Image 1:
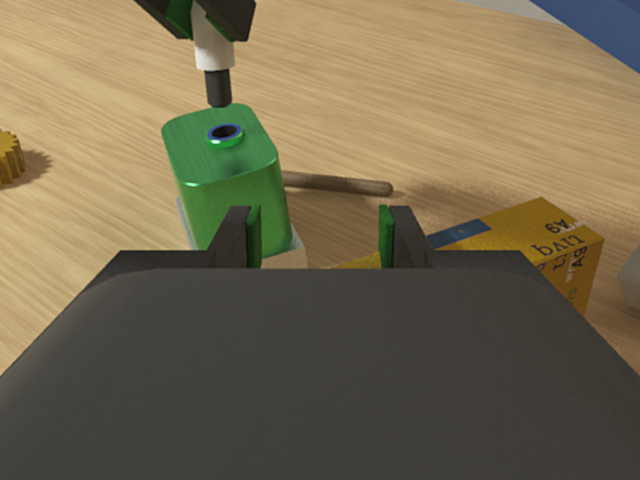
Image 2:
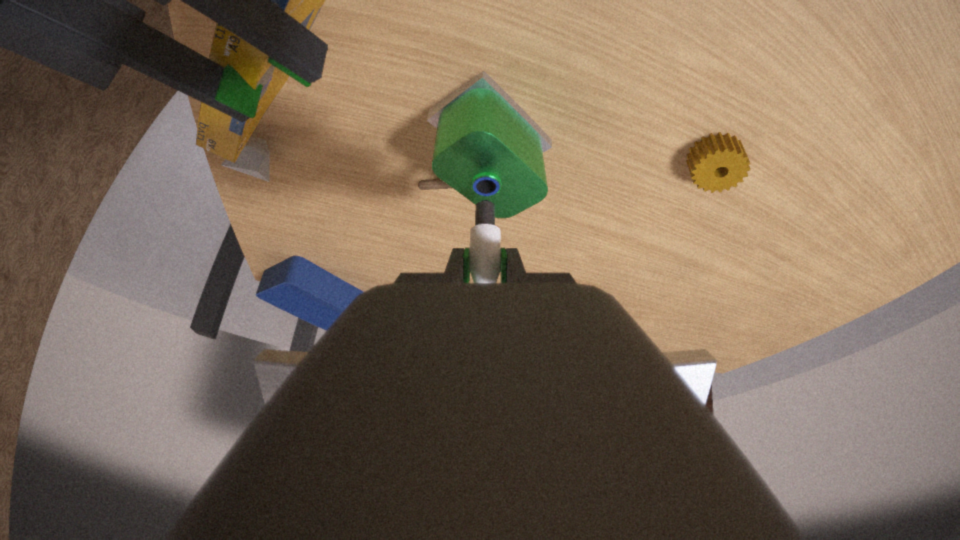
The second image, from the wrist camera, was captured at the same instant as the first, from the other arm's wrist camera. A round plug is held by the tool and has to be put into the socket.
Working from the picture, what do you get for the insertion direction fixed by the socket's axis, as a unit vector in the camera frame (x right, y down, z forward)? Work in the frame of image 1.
[0.12, 0.79, 0.60]
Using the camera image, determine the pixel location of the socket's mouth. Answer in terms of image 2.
x=486, y=186
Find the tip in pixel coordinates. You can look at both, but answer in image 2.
x=485, y=203
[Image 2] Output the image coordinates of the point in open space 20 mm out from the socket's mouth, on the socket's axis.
x=486, y=219
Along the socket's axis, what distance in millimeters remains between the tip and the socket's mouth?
10 mm
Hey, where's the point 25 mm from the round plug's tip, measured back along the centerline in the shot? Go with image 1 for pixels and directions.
x=213, y=33
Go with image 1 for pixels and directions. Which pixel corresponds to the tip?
x=220, y=105
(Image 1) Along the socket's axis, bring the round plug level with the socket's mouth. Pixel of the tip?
x=226, y=131
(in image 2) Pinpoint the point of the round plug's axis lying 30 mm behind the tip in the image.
x=485, y=265
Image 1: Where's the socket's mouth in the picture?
x=224, y=131
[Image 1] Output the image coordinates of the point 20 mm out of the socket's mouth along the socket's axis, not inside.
x=212, y=80
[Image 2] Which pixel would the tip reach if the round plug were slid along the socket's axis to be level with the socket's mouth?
x=485, y=187
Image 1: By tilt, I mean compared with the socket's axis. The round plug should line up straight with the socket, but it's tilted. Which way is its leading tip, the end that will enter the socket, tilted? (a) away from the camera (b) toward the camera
b
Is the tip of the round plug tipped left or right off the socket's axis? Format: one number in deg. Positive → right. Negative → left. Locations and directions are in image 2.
0
